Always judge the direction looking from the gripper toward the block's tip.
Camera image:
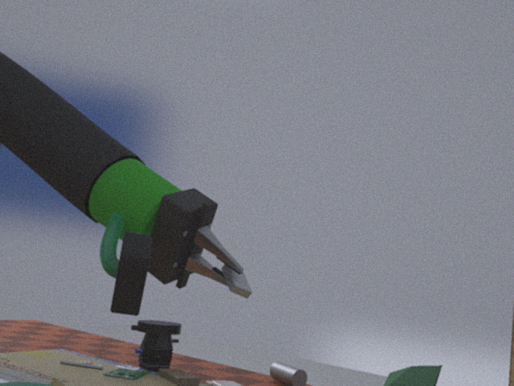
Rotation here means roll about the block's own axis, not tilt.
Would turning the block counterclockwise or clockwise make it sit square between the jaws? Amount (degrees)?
clockwise, 18°
